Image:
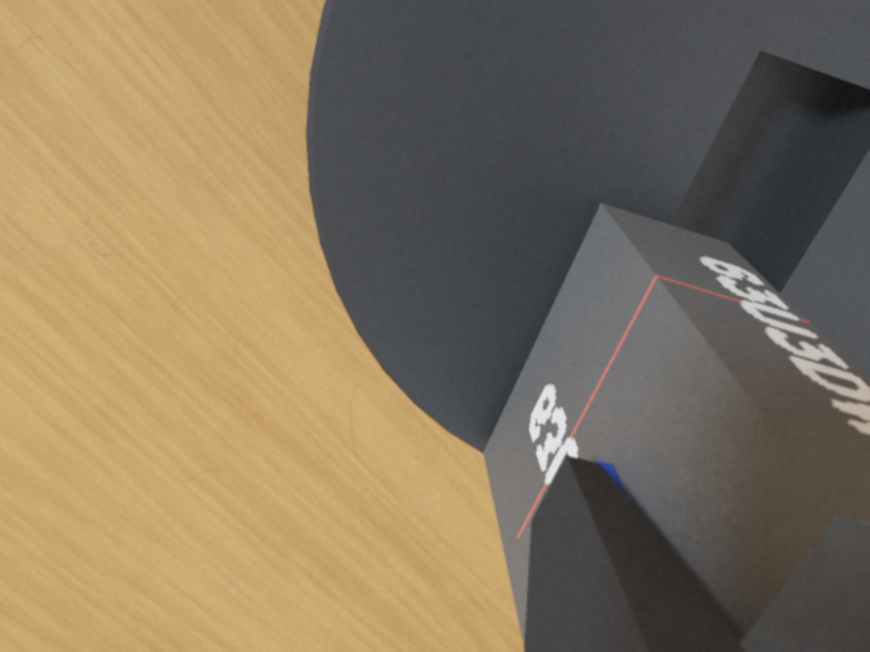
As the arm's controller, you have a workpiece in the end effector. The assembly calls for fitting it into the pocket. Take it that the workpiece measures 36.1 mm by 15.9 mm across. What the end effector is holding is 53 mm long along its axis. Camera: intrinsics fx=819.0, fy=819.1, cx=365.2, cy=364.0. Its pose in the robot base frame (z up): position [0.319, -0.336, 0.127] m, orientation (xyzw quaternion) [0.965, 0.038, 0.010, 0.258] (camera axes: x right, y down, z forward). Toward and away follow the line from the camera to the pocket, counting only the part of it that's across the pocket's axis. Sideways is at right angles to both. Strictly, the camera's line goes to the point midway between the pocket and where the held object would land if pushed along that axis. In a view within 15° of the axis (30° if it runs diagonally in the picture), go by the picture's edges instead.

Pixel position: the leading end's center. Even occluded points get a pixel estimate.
(596, 355)

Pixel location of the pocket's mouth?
(740, 234)

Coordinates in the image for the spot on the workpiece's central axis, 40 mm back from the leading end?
(716, 595)

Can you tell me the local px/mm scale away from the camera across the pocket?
7.4

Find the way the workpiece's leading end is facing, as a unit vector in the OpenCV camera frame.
[0.00, -0.50, 0.87]

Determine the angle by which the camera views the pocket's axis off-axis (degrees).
32°

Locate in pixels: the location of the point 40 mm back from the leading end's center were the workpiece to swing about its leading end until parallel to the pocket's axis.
(716, 595)

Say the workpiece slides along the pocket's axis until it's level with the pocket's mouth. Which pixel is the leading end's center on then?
(593, 349)

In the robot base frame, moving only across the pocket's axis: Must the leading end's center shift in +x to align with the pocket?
yes

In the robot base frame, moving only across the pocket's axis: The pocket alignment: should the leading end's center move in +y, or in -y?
+y

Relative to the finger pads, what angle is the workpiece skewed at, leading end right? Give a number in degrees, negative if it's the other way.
0

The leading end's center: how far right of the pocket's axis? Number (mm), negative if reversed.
-21

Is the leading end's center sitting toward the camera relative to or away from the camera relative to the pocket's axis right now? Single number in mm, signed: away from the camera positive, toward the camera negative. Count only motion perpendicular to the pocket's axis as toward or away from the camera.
2

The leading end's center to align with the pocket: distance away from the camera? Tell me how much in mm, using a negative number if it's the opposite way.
-2

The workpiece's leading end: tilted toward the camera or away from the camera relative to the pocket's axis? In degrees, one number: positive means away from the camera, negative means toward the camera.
0

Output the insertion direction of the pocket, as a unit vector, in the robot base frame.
[0.00, 0.00, -1.00]

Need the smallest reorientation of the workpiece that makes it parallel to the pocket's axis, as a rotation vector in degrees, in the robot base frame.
[0, 0, 0]

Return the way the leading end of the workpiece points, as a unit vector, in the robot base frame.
[0.00, 0.00, -1.00]
